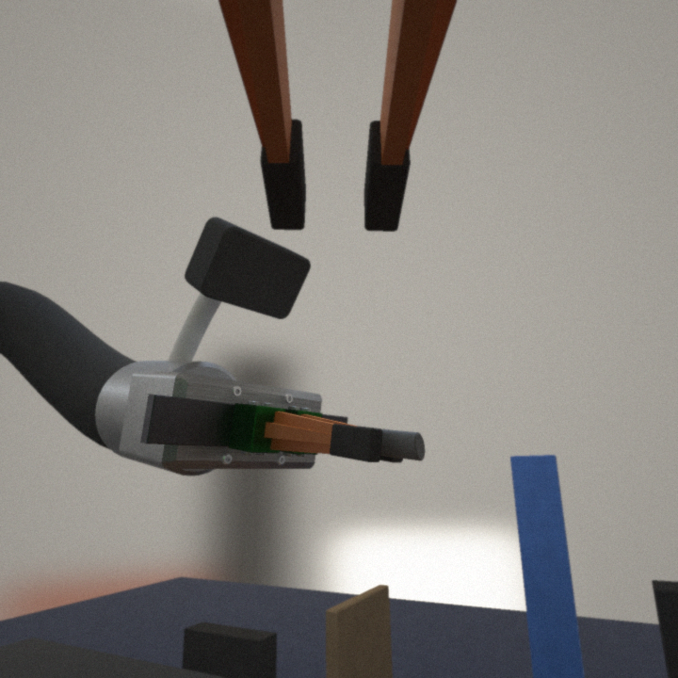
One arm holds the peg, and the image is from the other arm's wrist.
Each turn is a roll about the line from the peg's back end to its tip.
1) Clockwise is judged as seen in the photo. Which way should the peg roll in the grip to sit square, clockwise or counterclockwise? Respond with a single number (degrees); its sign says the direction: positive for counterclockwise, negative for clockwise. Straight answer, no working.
-25

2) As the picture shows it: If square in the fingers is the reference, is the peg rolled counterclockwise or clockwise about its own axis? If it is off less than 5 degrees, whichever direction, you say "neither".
counterclockwise

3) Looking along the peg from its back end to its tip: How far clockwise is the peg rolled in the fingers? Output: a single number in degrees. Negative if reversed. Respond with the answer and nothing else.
25
